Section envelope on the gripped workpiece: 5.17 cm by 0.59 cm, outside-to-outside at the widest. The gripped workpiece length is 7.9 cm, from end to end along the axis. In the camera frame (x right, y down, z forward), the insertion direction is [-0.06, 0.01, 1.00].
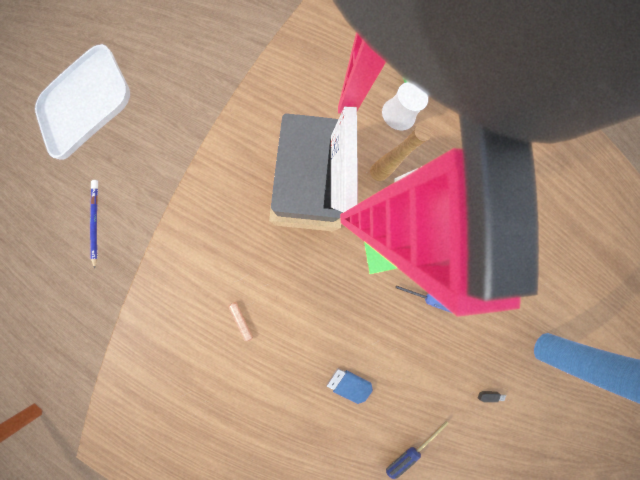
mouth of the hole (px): [332, 173]
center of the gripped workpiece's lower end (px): [335, 171]
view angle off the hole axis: 14°
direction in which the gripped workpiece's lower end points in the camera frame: [-0.05, -0.13, 0.99]
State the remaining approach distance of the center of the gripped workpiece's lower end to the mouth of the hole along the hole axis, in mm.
Unclear from nearly end-on: about 7 to 32 mm. A look from the side would help.
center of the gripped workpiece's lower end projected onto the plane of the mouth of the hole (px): [333, 174]
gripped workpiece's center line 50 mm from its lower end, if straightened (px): [344, 152]
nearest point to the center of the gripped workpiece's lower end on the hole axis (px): [333, 169]
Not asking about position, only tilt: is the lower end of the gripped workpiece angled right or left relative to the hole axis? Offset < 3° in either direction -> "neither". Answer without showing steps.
neither
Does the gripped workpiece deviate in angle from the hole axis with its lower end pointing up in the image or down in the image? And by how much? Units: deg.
up, 8°
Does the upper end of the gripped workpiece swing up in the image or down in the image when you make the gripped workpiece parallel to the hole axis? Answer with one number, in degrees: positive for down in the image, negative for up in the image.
-8
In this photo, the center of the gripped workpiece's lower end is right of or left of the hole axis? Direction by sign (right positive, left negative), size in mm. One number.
+1.1
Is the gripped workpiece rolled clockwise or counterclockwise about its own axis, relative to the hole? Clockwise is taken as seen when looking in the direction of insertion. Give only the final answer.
counterclockwise
